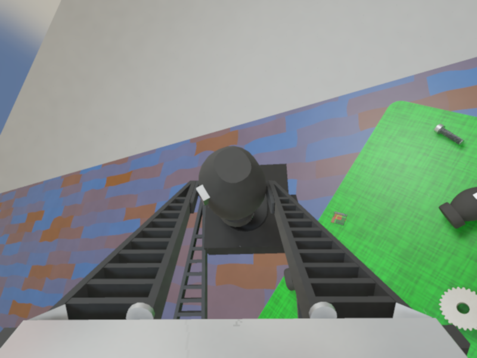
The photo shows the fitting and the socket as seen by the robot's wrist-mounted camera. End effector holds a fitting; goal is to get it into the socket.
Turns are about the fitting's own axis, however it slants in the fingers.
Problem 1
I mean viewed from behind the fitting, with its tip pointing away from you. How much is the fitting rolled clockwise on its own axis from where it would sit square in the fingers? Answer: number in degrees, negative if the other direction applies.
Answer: -31
